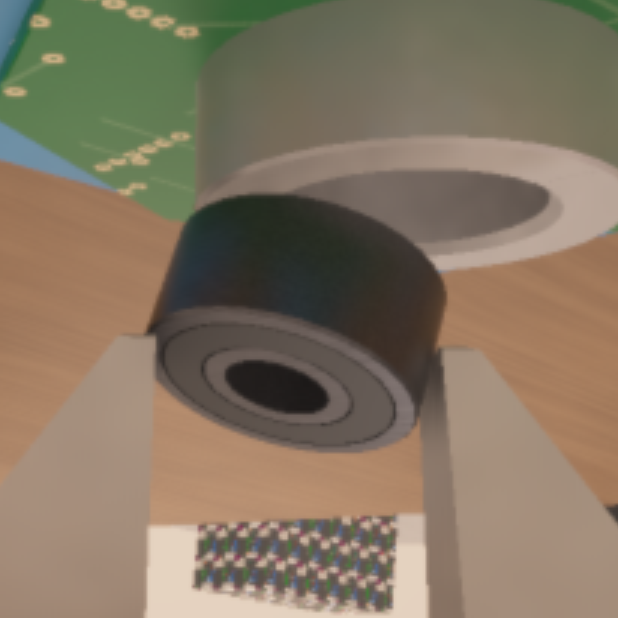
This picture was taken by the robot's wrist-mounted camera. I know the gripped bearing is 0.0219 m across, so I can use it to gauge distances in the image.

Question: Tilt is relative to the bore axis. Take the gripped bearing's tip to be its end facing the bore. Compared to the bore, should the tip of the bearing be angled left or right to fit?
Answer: Left.
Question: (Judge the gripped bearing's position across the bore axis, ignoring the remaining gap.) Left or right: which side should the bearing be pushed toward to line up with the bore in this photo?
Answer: right
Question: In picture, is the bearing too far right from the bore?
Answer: No
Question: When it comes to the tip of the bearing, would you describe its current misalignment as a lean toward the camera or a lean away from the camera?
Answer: Away
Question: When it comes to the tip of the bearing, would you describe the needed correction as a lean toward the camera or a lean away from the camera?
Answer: Toward
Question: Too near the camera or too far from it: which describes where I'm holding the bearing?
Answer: Too near the camera.
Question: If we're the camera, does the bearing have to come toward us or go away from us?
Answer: away from us
